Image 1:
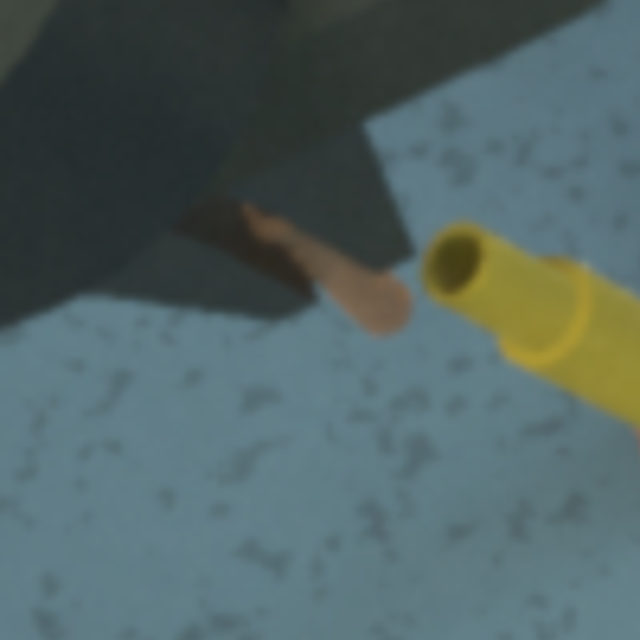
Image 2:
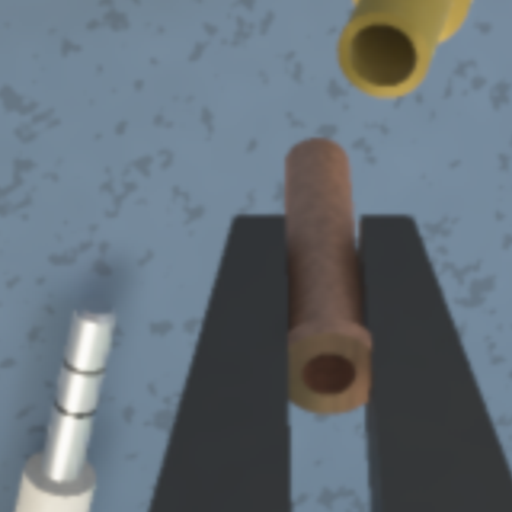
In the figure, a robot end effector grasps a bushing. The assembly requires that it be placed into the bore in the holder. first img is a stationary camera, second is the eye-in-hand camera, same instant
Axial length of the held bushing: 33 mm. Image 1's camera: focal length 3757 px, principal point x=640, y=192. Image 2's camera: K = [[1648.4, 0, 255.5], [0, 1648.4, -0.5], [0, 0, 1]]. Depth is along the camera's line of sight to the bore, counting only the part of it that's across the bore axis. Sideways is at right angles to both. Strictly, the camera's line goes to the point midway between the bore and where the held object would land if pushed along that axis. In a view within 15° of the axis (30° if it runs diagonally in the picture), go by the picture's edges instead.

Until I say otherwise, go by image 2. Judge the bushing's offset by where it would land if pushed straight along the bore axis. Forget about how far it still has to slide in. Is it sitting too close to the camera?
No

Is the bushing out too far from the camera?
Yes

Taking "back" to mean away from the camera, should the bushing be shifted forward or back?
forward

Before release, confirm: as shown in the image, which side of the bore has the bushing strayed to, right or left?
Left

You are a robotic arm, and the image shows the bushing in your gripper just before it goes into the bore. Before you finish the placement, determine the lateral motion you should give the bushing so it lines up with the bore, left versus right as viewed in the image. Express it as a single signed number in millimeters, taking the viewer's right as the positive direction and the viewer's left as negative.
+1.6 mm

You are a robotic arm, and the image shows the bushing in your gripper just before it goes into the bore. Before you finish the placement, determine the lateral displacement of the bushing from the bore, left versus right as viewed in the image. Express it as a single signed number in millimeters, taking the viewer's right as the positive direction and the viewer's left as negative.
-1.6 mm

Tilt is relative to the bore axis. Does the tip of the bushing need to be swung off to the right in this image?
Yes.

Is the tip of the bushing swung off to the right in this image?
No.
